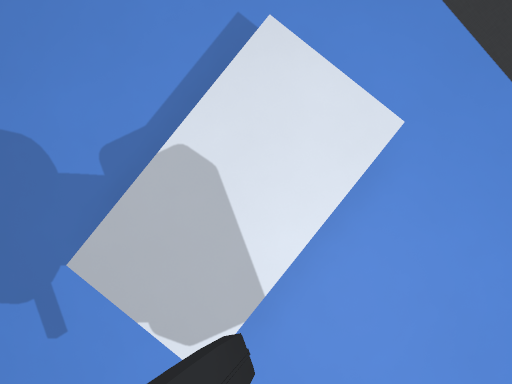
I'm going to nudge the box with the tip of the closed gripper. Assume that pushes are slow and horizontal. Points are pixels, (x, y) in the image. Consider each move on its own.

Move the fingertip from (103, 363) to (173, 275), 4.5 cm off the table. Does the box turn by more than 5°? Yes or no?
No

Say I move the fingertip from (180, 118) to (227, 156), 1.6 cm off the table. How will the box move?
It slides, and turns clockwise by about 10° (seen from above).

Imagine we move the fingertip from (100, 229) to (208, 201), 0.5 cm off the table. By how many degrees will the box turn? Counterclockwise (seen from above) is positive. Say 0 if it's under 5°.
19

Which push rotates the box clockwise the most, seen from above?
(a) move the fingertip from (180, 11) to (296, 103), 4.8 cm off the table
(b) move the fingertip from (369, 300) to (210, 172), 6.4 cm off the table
(a)

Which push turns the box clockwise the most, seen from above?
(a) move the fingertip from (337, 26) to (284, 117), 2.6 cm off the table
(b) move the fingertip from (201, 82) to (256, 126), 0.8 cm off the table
(b)
